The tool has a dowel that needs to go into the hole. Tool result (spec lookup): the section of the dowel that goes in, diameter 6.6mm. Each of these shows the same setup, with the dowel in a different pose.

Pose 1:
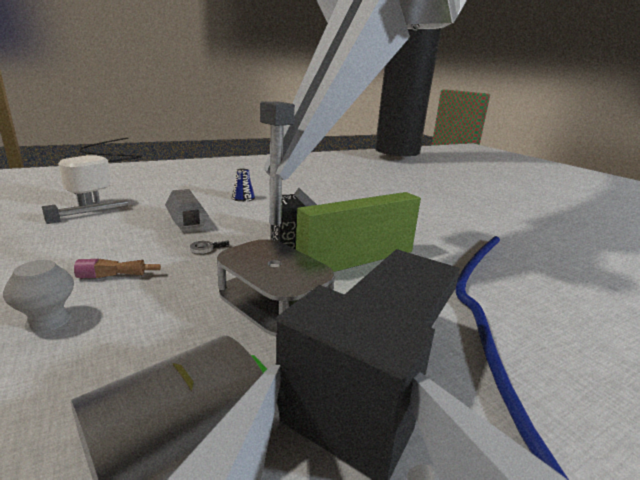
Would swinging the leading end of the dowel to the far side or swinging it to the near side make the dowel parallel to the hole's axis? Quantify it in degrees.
0°
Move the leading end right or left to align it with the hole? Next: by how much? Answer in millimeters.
Right, 0.1 mm
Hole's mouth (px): x=274, y=263
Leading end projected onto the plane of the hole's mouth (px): x=274, y=263
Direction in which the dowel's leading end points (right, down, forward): [-0.06, 0.92, 0.38]

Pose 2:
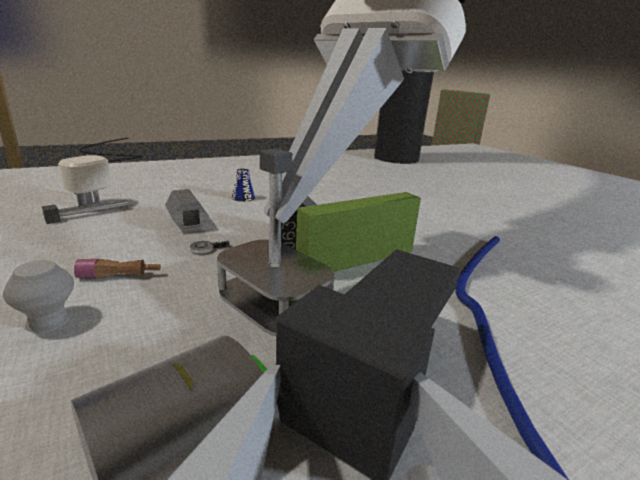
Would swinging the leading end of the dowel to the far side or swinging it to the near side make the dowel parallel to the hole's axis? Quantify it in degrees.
0°
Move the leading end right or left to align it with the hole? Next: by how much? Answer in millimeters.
0.0 mm
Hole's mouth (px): x=274, y=263
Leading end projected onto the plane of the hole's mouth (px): x=274, y=263
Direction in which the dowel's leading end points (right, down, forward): [-0.06, 0.92, 0.38]

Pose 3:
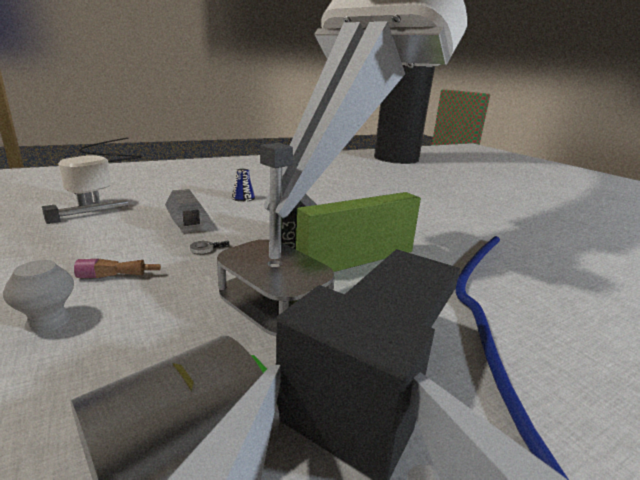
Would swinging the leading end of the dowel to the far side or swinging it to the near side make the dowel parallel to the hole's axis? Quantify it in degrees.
0°
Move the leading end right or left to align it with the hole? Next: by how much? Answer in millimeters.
Left, 0.1 mm
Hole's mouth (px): x=274, y=263
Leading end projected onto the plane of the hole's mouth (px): x=274, y=263
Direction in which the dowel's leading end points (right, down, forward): [-0.06, 0.92, 0.38]

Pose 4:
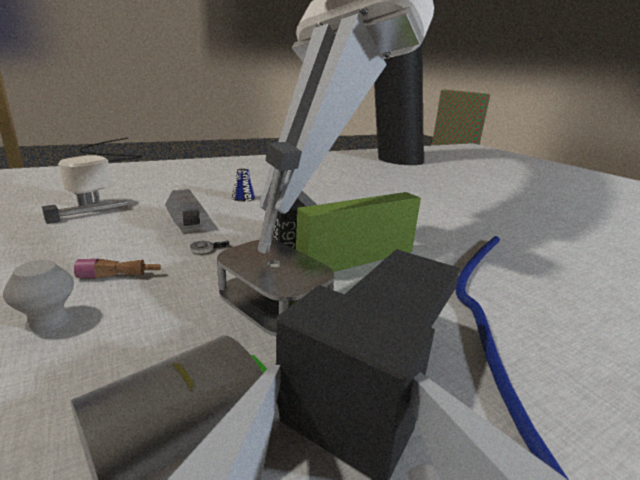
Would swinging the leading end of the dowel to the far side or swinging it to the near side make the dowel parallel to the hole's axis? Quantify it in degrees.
Near side, 10°
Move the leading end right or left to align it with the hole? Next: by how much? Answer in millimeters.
Right, 6.4 mm
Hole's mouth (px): x=274, y=263
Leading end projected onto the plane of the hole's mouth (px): x=263, y=261
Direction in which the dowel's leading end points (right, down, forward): [-0.25, 0.82, 0.51]

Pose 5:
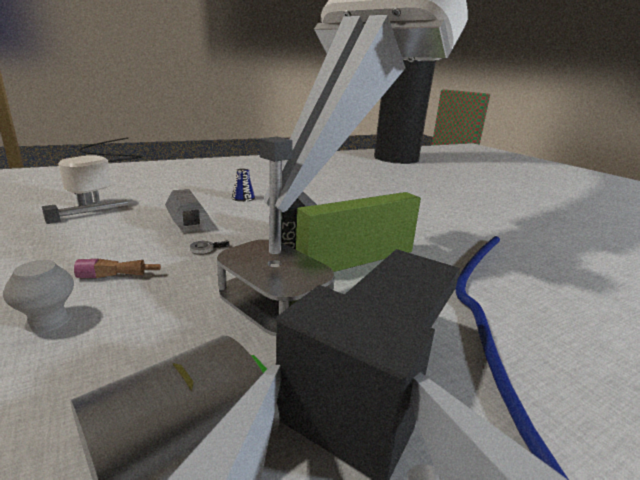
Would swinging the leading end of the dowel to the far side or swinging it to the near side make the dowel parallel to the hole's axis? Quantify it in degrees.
0°
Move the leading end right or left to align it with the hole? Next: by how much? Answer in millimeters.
0.0 mm
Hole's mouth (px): x=274, y=263
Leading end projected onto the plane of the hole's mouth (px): x=274, y=263
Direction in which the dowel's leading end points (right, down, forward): [-0.05, 0.92, 0.38]

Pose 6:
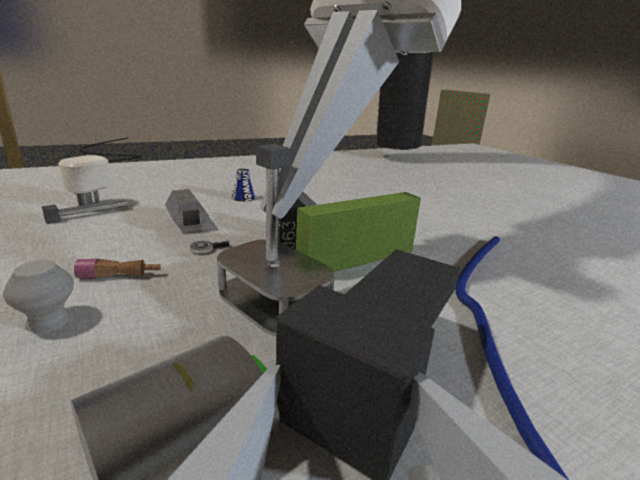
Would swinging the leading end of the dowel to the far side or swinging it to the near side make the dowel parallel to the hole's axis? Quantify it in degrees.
0°
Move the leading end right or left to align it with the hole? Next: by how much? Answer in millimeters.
Right, 1.7 mm
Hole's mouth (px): x=274, y=263
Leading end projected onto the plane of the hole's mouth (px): x=271, y=264
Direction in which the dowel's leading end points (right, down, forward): [-0.06, 0.92, 0.38]

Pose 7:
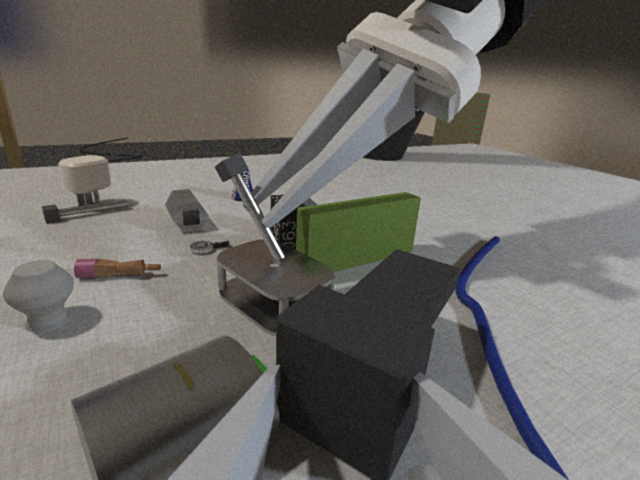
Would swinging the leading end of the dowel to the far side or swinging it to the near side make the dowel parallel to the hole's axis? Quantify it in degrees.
Far side, 15°
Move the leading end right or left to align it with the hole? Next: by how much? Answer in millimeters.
Left, 3.2 mm
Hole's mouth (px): x=274, y=263
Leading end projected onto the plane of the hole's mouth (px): x=280, y=261
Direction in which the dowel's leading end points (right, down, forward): [0.45, 0.88, 0.16]

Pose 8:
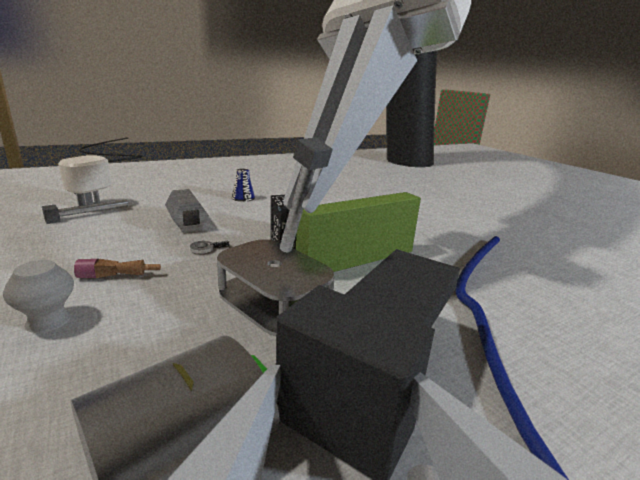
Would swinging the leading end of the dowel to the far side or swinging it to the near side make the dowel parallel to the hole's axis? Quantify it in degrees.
Near side, 14°
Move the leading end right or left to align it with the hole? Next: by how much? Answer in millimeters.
Left, 6.0 mm
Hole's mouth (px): x=274, y=263
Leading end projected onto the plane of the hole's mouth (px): x=285, y=268
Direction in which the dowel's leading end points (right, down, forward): [-0.27, 0.79, 0.56]
